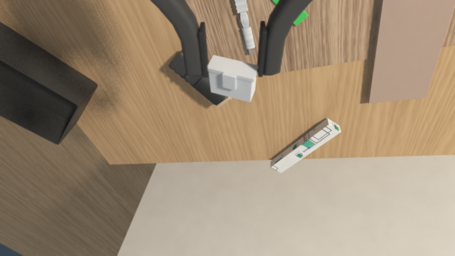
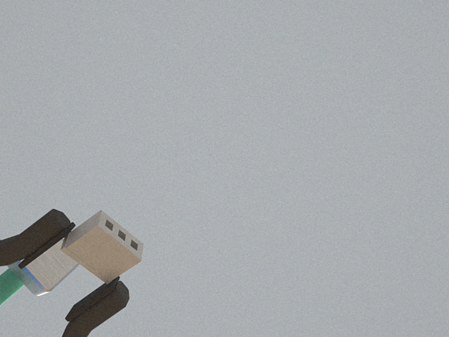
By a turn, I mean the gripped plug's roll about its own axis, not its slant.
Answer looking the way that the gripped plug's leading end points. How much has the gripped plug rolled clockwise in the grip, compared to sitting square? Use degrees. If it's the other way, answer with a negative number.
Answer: 19
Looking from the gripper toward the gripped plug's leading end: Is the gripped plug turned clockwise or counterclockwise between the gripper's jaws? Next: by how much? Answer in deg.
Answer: clockwise, 19 degrees
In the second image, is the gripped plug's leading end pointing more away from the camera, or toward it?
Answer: toward
